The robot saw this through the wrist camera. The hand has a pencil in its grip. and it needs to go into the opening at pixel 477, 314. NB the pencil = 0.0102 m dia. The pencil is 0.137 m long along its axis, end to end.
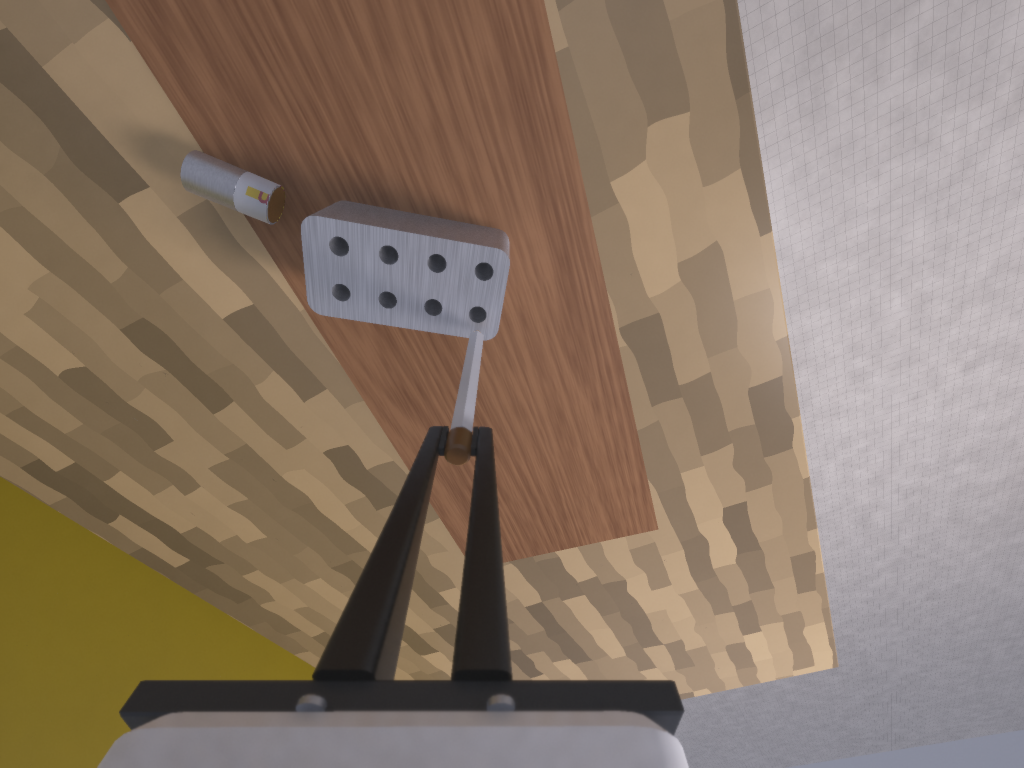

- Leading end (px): (477, 330)
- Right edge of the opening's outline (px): (486, 316)
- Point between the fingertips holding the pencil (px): (461, 429)
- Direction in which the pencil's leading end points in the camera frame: [-0.02, -0.46, 0.89]
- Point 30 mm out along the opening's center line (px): (474, 334)
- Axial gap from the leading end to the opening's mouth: 1.6 mm
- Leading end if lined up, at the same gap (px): (477, 315)
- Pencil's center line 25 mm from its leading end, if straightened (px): (475, 347)
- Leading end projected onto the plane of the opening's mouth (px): (477, 329)
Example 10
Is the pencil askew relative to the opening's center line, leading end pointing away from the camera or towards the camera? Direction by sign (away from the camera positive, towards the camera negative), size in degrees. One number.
5
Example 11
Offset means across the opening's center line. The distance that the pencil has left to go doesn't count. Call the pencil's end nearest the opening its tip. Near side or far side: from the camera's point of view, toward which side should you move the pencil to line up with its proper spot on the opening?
Near side
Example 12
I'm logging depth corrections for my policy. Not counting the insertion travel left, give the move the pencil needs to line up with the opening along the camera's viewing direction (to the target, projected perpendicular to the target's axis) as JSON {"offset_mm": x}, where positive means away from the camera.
{"offset_mm": -10.5}
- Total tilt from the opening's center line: 5 degrees
